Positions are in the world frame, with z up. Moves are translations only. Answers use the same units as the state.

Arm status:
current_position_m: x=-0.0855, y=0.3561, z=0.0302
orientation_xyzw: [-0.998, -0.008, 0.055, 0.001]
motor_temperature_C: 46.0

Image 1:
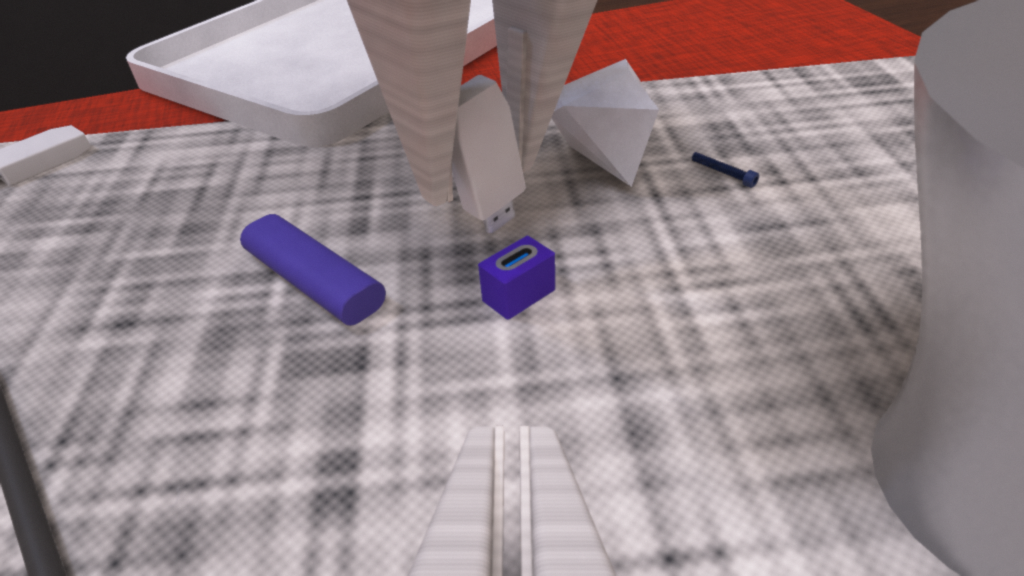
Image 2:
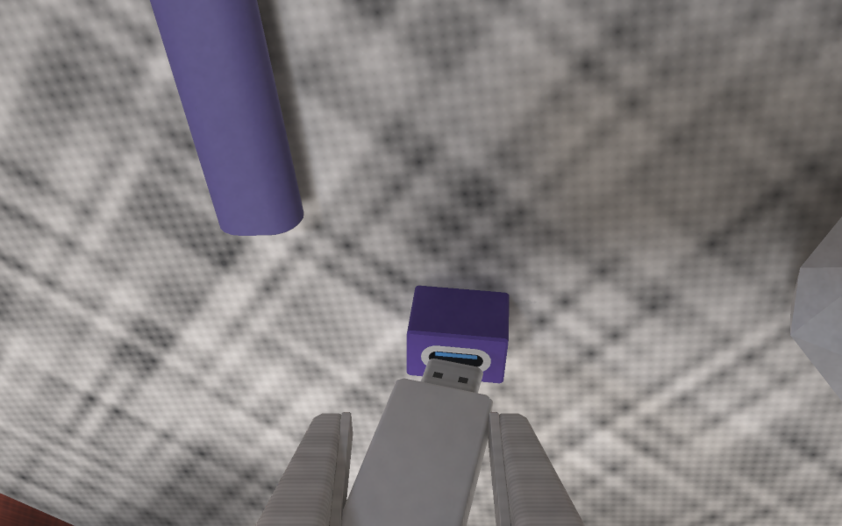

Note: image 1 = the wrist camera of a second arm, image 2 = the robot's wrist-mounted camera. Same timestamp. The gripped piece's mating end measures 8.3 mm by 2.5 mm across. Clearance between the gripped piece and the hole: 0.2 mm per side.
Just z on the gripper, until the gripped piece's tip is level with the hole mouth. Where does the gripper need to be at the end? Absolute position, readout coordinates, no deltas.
x=-0.0855, y=0.3561, z=0.0232
